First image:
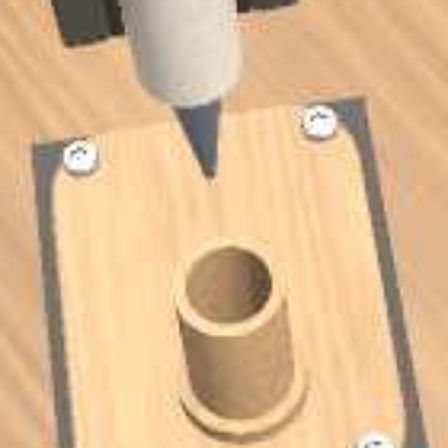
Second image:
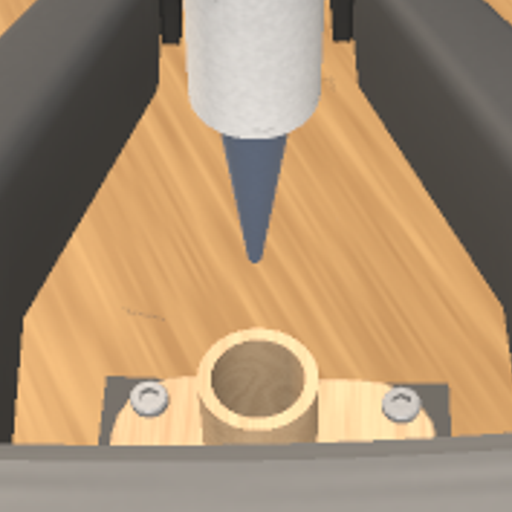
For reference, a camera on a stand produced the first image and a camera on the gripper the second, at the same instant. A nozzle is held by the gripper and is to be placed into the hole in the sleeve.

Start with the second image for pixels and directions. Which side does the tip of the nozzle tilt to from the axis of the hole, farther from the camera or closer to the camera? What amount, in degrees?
0°
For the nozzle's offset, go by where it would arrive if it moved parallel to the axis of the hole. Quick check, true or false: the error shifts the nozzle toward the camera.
True
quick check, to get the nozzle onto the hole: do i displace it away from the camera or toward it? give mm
away from the camera, 1.5 mm
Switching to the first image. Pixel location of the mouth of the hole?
(228, 285)
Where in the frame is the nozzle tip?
(209, 173)
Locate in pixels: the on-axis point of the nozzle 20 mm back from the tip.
(195, 95)
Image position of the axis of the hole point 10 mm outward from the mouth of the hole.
(223, 252)
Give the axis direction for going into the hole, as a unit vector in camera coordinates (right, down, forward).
[0.03, 0.57, 0.82]
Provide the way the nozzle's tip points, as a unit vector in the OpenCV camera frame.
[0.05, 0.56, 0.82]
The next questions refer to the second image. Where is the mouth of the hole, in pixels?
(257, 378)
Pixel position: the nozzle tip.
(254, 257)
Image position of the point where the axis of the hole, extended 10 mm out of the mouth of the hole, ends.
(256, 337)
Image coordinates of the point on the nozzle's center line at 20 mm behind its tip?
(254, 143)
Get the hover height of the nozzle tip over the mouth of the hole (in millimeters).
29.3
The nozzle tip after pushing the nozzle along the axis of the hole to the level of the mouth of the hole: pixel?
(259, 388)
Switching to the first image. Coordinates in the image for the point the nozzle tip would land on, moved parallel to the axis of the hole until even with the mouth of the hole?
(225, 276)
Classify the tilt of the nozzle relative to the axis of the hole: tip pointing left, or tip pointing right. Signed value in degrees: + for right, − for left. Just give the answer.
+1
